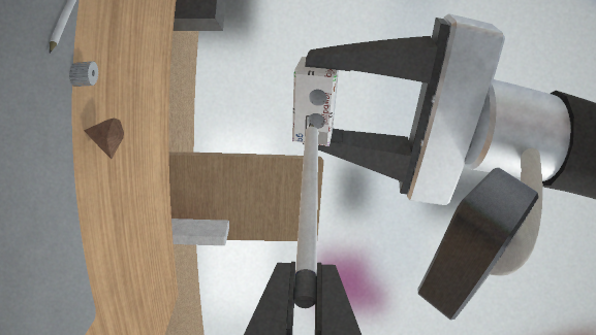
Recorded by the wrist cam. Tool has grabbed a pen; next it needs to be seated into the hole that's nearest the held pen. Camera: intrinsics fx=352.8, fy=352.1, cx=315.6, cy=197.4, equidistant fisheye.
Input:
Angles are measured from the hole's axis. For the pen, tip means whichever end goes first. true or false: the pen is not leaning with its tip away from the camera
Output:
false
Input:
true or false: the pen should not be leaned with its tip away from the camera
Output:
true
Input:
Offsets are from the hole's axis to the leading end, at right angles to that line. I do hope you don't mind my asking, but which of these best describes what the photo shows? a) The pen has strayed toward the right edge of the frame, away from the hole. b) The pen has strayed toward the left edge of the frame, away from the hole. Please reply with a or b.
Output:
b
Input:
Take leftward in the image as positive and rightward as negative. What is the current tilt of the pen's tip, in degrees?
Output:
7°
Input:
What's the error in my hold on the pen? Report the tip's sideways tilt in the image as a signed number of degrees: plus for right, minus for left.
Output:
-7°
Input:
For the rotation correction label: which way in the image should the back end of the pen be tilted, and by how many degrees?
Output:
Left, 7°
